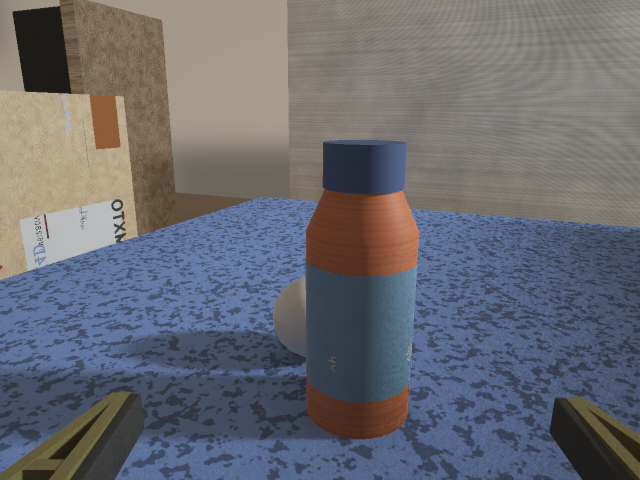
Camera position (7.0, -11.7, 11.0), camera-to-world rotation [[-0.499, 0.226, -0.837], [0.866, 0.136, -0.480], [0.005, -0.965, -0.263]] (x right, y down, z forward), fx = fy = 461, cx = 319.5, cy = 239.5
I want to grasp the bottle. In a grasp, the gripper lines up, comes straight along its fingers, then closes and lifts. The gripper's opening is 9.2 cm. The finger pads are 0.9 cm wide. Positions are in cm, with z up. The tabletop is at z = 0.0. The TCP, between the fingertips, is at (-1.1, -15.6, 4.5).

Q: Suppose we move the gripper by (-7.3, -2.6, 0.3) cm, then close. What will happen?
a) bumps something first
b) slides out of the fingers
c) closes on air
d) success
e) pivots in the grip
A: d

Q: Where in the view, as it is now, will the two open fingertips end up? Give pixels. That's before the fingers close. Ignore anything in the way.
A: (251, 281) and (492, 283)
